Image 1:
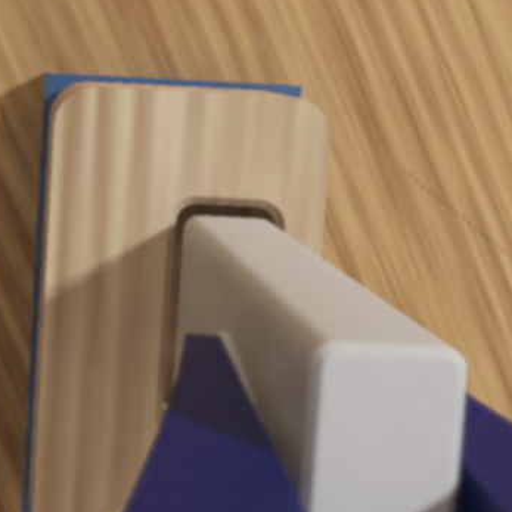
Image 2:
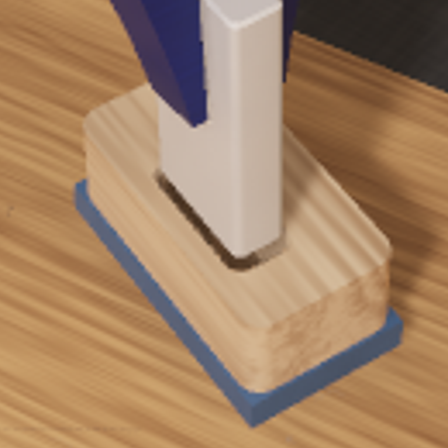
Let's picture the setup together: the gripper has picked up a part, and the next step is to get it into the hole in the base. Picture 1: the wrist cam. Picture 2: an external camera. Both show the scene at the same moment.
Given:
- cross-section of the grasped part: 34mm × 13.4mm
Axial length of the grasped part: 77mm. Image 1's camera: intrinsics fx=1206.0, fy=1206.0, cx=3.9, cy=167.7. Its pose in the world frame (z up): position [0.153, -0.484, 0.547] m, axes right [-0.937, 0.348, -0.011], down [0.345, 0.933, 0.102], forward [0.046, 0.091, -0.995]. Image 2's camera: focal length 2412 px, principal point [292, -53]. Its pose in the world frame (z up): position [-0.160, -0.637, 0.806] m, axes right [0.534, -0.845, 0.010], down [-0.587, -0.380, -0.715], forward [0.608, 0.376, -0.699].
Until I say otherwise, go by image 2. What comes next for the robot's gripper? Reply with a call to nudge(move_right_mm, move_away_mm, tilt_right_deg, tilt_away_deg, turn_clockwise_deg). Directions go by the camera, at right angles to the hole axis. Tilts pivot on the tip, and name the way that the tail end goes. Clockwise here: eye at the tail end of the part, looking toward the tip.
nudge(0.3, -0.5, 0, 0, 0)
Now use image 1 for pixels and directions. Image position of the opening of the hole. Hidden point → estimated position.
[219, 323]
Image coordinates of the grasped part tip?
[220, 328]
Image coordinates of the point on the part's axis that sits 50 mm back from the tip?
[300, 436]
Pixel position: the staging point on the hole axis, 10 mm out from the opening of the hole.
[231, 339]
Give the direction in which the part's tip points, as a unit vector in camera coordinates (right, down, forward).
[0.00, -0.10, 0.99]
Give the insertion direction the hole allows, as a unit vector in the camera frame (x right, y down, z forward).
[0.01, -0.10, 0.99]
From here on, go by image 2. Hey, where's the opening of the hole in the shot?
[221, 207]
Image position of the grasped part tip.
[220, 202]
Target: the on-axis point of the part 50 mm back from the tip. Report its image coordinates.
[217, 56]
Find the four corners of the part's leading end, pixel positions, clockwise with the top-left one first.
[162, 169], [203, 147], [280, 236], [238, 258]
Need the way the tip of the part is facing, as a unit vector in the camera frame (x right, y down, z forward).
[-0.01, 0.71, 0.70]
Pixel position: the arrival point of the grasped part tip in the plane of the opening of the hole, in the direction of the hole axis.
[220, 205]
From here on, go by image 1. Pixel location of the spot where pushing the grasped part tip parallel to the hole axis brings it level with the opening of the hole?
[219, 326]
